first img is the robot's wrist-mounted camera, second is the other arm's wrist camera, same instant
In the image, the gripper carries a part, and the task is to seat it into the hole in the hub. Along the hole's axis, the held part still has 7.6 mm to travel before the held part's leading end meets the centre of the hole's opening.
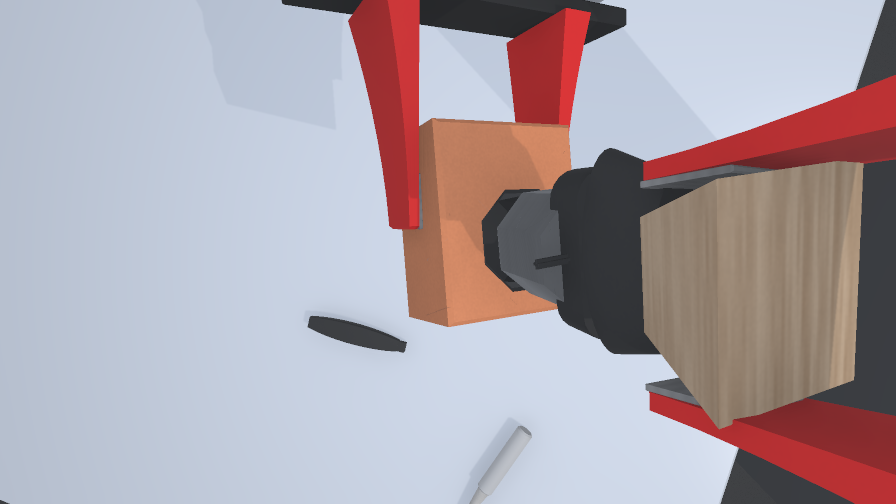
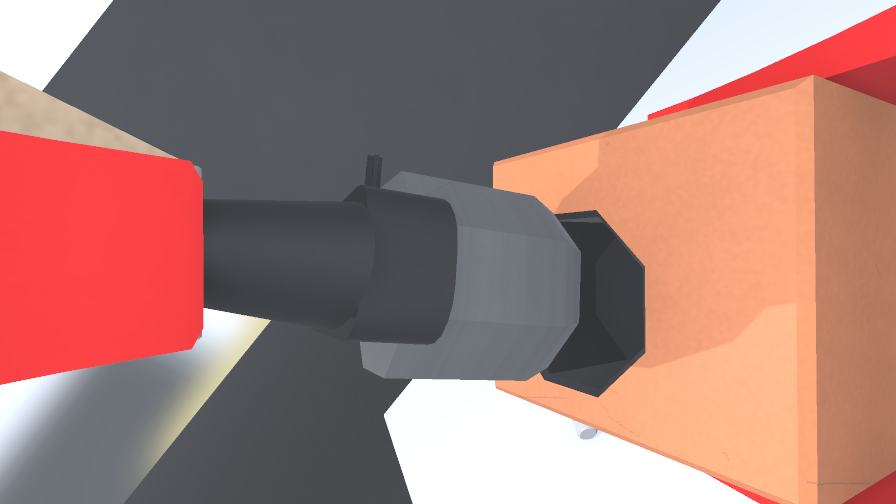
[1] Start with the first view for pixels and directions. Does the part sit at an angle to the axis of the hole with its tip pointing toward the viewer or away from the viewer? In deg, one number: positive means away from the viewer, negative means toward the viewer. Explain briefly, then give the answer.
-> Tip at (536, 239)
50 mm back along its center line: (688, 269)
If it were straight, that would be at (713, 226)
The difference has a component of 23.4 px toward the viewer
At about 3.75 px/mm, that's 23.4 / 3.75 = 6.2 mm
Its back end leans asin(6.2 / 50) = 7° that way, so its tip points away from the viewer
=> +7

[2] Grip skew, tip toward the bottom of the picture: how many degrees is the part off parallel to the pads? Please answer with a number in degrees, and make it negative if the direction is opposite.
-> -9

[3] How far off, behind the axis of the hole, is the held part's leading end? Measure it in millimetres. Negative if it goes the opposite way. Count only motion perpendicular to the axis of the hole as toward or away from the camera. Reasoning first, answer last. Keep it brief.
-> The first view: tip at (536, 239), hole at (526, 239)
The second view: tip at (532, 289), hole at (568, 300)
Let g be the gap along the axis, d the offset away from the first view's camera, and s the offset downward in the first view
s ≈ 0.2 mm
In the first view it looks 2.8 mm out along the axis: 0.6 g + 0.8 d = 2.8
In the second view it looks -2.2 mm across the axis (down is positive): 0.99 d - 0.15 s = -2.2
Solving: g = 7.6 mm, d = -2.2 mm
=> -2.2

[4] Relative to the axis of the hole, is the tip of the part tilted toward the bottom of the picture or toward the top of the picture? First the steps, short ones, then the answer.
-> Tip at (536, 239)
50 mm back along its center line: (688, 269)
If it were straight, that would be at (713, 226)
The difference has a component of 40.5 px toward the bottom of the picture
At about 5.73 px/mm, that's 40.5 / 5.73 = 7.1 mm
Its back end leans asin(7.1 / 50) = 8° that way, so its tip points toward the top of the picture
=> Up

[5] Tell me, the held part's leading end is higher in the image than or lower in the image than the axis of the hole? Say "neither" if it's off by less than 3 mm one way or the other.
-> neither
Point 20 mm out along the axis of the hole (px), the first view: (574, 235)
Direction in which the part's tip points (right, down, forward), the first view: [-0.33, -0.13, 0.93]
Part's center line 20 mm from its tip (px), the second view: (412, 277)
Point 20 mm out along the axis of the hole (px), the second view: (466, 308)
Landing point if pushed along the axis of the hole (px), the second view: (567, 287)
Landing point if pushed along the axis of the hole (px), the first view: (519, 240)

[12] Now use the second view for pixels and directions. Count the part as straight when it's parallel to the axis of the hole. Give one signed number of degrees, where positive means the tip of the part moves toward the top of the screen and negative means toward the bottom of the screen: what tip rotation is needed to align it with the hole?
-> 8
